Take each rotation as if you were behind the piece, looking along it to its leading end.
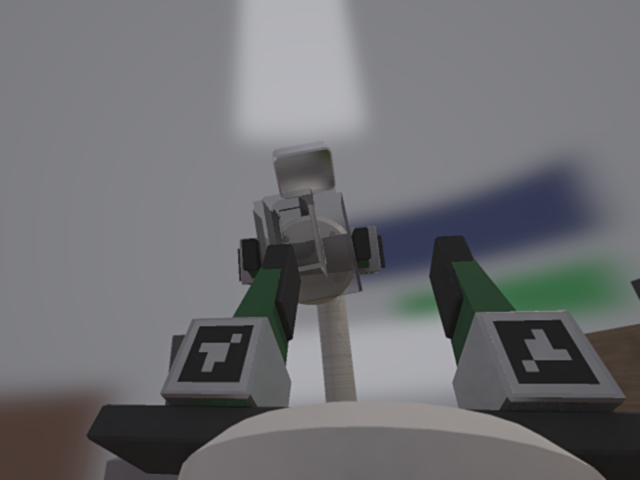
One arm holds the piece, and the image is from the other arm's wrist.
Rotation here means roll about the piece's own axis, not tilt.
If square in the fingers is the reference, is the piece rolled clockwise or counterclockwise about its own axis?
Clockwise
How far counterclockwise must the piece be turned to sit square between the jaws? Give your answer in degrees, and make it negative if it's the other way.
6
